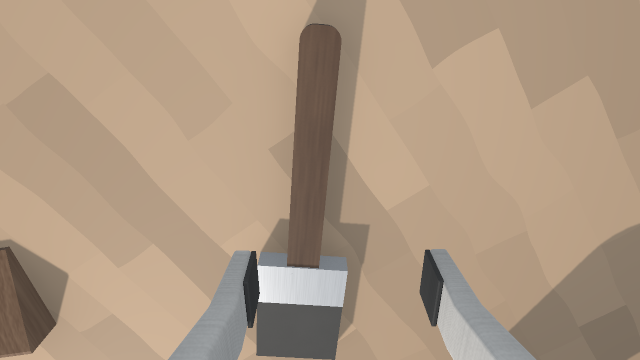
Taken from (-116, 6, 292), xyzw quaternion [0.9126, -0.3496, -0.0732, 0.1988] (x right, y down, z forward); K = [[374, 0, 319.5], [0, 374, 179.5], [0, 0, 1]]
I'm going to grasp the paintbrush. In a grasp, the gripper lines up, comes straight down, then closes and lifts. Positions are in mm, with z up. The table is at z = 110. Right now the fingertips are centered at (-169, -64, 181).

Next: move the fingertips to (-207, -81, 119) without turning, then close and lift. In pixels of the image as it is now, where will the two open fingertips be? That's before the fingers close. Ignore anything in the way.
(248, 256) and (356, 256)

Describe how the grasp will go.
It's held firmly, and lifts cleanly.
